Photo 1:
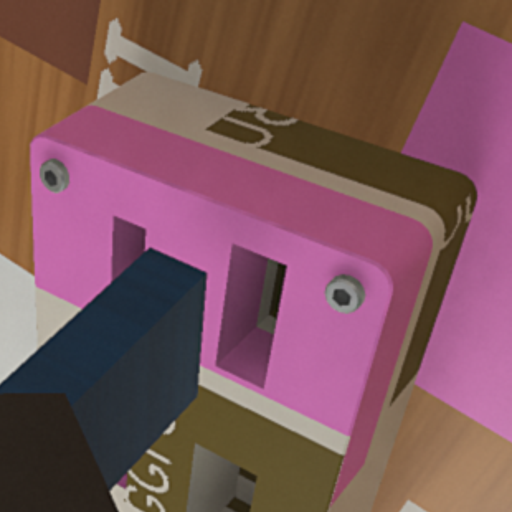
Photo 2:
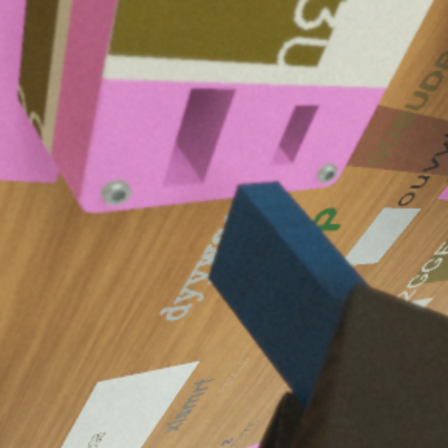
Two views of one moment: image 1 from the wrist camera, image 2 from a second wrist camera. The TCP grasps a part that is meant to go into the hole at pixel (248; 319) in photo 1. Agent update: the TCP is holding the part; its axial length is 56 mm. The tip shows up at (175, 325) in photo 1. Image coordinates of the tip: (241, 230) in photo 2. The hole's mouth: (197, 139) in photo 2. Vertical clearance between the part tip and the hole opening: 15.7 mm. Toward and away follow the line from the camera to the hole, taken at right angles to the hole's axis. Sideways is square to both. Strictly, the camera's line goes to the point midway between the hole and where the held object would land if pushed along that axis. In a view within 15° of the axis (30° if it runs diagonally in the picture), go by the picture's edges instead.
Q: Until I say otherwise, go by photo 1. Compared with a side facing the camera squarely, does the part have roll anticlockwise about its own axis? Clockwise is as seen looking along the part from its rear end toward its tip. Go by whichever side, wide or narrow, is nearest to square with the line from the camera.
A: Yes
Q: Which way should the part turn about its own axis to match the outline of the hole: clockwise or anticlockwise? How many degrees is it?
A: 1° anticlockwise
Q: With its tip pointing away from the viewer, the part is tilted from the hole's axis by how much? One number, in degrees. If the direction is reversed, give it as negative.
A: -5
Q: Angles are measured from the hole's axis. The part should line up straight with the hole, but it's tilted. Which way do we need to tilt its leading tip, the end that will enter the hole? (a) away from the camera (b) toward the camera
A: a
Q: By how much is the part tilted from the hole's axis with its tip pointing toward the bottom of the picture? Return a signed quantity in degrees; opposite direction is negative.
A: -3
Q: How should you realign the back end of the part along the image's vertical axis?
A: Tilt it up
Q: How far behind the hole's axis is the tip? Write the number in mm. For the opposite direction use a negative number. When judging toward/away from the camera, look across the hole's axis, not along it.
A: -4.9
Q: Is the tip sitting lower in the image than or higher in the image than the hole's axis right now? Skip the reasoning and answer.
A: Higher
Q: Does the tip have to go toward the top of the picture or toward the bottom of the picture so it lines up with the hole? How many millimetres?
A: 6.0 mm down
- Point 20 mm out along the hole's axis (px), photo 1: (168, 394)
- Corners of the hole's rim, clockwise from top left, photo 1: (232, 243), (287, 265), (263, 389), (215, 366)
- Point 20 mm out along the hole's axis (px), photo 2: (254, 221)
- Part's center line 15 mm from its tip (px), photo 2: (287, 287)
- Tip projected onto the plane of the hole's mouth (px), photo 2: (200, 169)
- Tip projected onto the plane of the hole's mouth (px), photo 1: (239, 269)
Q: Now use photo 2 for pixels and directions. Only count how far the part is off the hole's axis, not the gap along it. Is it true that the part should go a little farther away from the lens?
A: No
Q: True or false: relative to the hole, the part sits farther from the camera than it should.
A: True
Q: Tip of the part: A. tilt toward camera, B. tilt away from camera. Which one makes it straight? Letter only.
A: A
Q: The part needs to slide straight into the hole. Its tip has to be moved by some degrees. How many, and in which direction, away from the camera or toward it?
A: 5 degrees, toward the camera.
